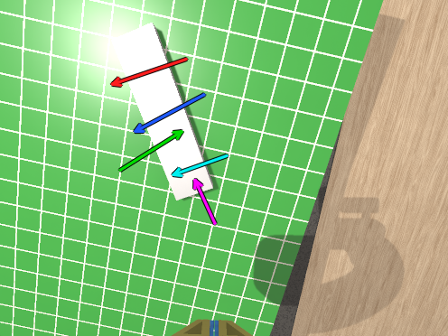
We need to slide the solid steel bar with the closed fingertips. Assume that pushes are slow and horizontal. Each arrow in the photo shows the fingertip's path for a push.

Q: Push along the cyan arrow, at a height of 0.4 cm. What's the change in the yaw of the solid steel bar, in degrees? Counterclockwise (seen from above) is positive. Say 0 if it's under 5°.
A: -29
